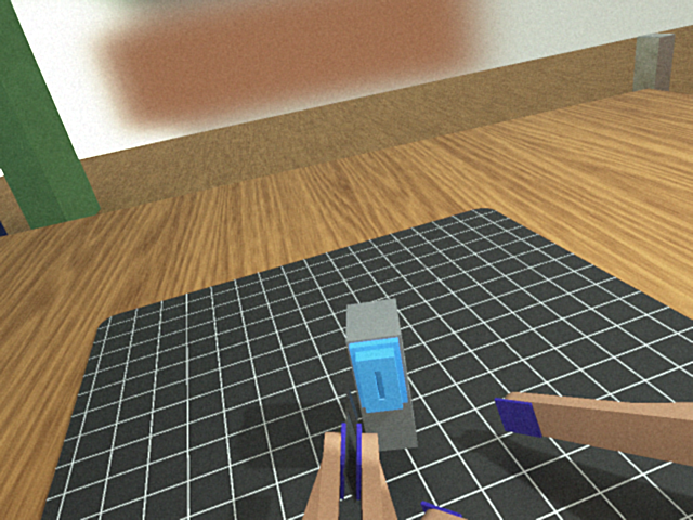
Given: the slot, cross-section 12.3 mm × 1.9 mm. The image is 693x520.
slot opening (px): x=379, y=385
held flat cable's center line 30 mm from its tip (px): x=350, y=480
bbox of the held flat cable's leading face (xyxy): [346, 389, 358, 416]
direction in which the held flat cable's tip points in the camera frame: [0.03, -0.44, 0.90]
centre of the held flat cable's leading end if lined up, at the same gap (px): x=381, y=408
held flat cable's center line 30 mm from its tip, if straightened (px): x=351, y=481
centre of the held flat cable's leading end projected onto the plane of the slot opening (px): x=352, y=379
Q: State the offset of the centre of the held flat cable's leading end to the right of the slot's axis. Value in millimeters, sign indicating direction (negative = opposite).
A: -9.5
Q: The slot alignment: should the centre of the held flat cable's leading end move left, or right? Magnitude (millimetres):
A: right, 9.5 mm
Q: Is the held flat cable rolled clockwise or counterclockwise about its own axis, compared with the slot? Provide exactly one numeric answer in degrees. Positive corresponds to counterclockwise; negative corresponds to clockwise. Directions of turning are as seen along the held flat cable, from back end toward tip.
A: 4
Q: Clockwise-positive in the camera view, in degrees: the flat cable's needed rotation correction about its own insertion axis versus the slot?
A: 4°
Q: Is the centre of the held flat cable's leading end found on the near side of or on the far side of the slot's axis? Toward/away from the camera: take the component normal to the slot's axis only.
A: near side
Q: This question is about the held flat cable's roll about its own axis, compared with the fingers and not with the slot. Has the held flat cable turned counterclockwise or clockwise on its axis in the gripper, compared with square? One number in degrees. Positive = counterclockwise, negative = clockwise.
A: 15
